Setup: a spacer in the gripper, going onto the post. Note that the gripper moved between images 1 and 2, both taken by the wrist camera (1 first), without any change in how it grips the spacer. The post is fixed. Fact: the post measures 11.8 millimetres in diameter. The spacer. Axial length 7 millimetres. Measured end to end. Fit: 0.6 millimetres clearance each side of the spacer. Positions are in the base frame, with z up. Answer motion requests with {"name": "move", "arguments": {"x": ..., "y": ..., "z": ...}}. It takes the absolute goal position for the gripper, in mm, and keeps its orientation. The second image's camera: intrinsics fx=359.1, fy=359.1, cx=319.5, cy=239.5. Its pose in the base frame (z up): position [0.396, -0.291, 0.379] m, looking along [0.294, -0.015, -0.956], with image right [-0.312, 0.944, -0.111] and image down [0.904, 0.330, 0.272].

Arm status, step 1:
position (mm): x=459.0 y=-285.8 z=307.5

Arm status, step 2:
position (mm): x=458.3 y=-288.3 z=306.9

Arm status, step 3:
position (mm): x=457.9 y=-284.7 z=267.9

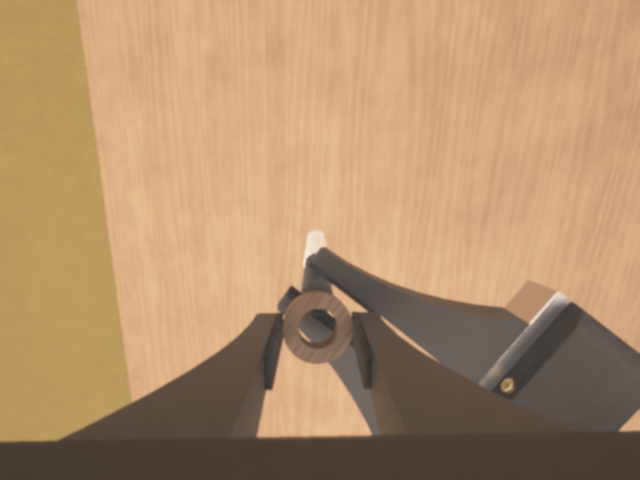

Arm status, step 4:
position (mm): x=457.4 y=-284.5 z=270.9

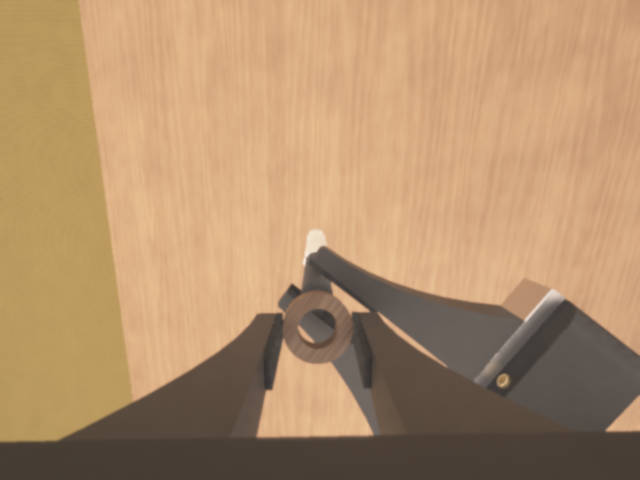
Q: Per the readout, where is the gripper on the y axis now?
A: -284.5
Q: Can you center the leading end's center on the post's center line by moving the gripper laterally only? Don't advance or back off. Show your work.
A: Now at x=457.4 y=-284.5 z=270.9
Move by x=-7.4 y=-2.5 z=-1.0
x: 457.4 - 7.4 = 450.0
y: -284.5 - 2.5 = -287.0
z: 270.9 - 1.0 = 269.9
So: {"name": "move", "arguments": {"x": 450.0, "y": -287.0, "z": 269.9}}
